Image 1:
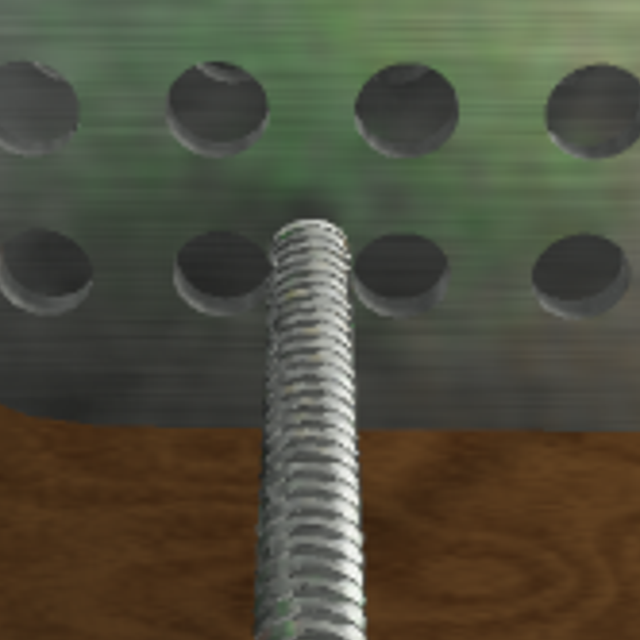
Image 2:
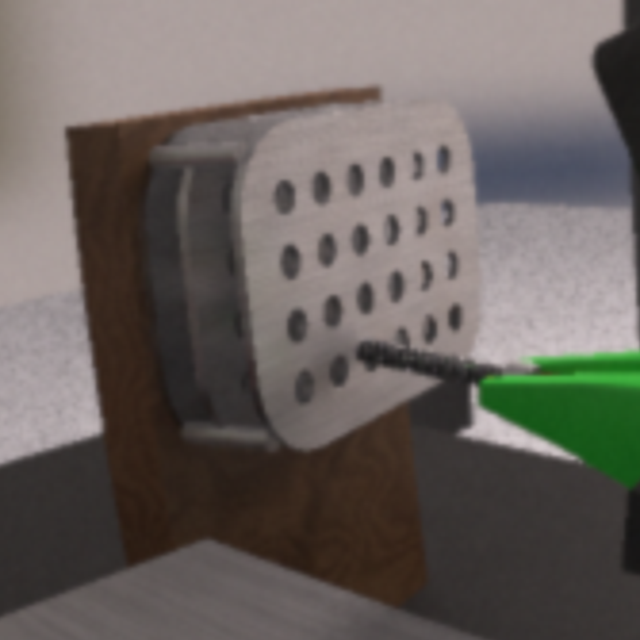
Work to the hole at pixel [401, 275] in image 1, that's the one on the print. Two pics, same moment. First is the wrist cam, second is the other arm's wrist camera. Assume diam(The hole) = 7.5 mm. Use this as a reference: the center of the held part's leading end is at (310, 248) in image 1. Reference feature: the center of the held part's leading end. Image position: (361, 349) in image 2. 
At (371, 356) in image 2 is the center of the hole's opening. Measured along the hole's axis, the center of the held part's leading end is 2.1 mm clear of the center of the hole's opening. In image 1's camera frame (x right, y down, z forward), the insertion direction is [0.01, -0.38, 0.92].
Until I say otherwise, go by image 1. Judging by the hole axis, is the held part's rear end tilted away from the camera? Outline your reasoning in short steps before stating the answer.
Tip at (310, 248)
30 mm back along its center line: (310, 613)
If it were straight, that would be at (301, 551)
The difference has a component of 67.0 px away from the camera
At about 14.99 px/mm, that's 67.0 / 14.99 = 4.5 mm
Its rear end leans asin(4.5 / 30) = 9° that way, so its tip points towards the camera
So: Yes
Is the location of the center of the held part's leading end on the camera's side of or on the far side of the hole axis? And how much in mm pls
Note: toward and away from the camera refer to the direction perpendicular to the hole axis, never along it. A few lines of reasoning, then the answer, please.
Image 1: tip at (310, 248), hole at (401, 275)
Image 2: tip at (361, 349), hole at (371, 356)
Let g be the gap along the axis, d the offset away from image 1's camera, and s the offset to the right in image 1
s ≈ -6.7 mm
In image 1 it looks -2.6 mm out along the axis: 0.52 g + 0.85 d + 0.06 s = -2.6
In image 2 it looks -2.3 mm out along the axis: 0.84 g + 0.17 d + 0.51 s = -2.3
Solving: g = 2.1 mm, d = -3.9 mm
So: 3.9 mm to the camera's side
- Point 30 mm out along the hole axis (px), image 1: (432, 575)
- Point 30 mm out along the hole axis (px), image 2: (484, 362)
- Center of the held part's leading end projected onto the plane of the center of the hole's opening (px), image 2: (353, 348)
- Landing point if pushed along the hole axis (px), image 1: (310, 234)
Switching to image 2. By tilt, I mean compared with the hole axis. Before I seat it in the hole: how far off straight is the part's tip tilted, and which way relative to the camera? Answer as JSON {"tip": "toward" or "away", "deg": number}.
{"tip": "toward", "deg": 3}
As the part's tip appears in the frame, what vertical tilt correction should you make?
Tip tilted down
